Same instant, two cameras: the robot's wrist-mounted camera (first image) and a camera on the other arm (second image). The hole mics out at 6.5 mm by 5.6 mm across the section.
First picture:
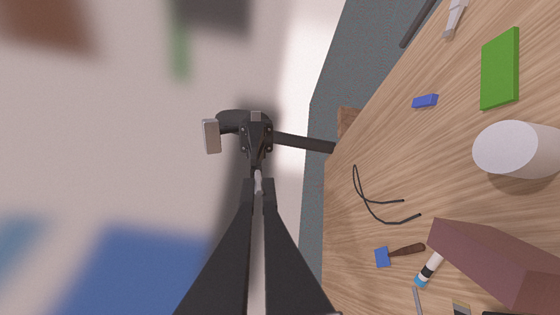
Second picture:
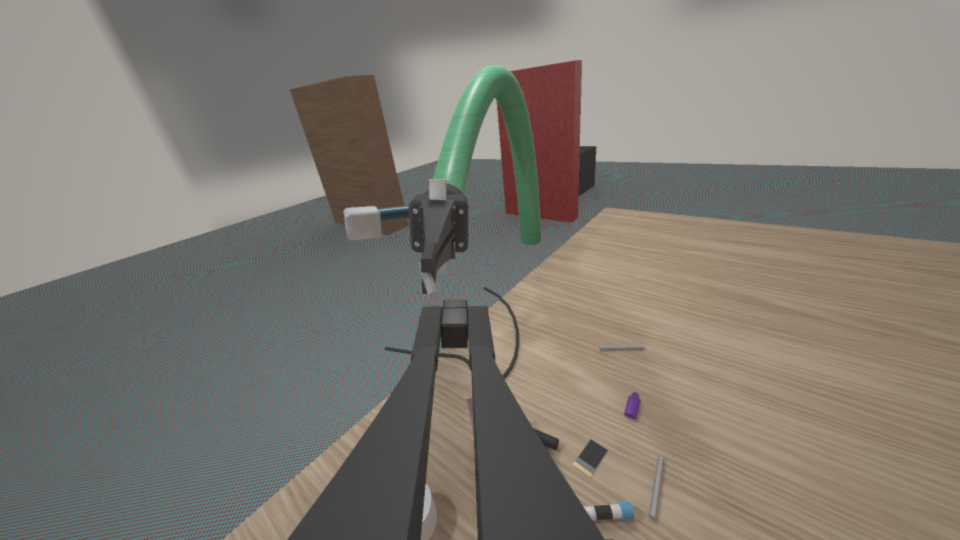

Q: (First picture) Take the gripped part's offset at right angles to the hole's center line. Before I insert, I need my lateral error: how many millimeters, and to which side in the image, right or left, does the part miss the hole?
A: 1.6 mm, right
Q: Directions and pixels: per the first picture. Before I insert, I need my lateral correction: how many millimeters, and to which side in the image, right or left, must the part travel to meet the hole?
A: 1.6 mm, left
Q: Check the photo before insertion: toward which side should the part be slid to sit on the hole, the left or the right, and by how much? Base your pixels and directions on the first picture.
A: The left, 1.6 mm
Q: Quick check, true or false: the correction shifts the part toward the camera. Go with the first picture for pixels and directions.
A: False
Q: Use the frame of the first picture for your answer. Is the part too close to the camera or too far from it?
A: Too close
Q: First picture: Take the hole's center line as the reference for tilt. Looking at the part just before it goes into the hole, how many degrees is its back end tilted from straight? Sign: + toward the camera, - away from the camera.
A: +12°
